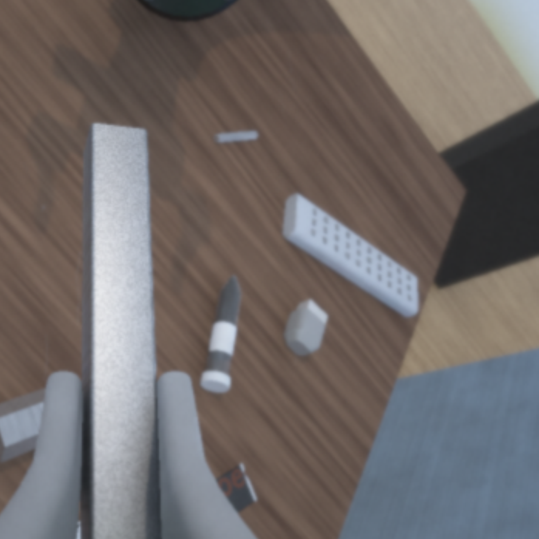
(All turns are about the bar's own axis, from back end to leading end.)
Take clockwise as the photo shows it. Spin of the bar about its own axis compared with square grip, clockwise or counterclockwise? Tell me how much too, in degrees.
clockwise, 12°
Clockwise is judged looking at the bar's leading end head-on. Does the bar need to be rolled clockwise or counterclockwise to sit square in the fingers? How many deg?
clockwise, 12°
